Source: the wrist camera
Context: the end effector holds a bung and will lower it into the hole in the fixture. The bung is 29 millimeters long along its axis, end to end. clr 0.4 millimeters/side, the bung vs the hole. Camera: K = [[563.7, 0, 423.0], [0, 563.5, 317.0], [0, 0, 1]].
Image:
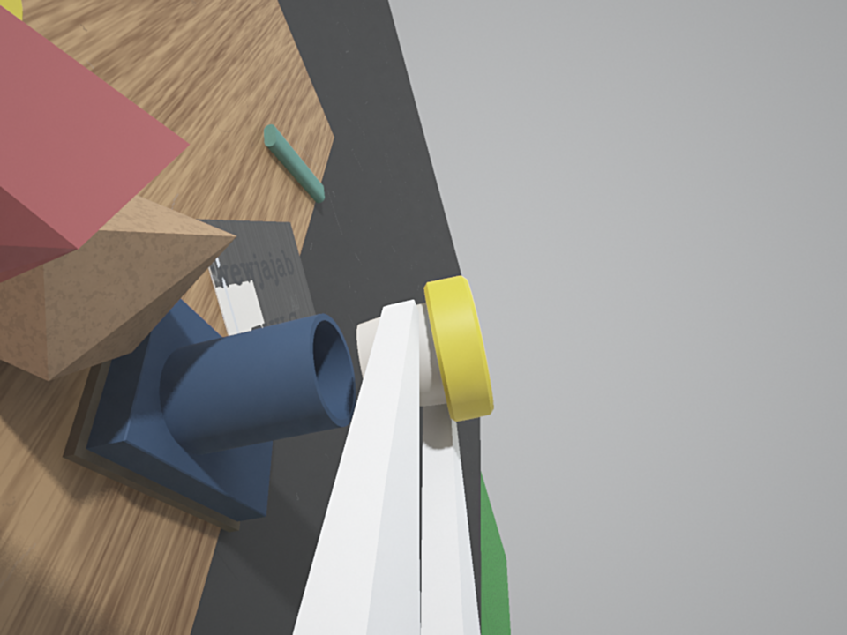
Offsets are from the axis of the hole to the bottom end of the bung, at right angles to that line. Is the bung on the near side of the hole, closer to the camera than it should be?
Yes
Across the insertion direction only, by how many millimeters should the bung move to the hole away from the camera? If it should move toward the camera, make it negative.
+1.7 mm
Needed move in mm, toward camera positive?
-1.7 mm
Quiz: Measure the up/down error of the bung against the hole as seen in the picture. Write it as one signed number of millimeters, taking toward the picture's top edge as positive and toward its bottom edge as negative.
-1.0 mm
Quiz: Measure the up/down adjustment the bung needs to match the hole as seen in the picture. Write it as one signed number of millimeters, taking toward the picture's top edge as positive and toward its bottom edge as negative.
+1.0 mm
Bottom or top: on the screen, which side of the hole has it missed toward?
bottom
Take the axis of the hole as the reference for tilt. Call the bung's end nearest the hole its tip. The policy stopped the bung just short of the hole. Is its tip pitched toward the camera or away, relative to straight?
Its tip is pitched toward the camera.
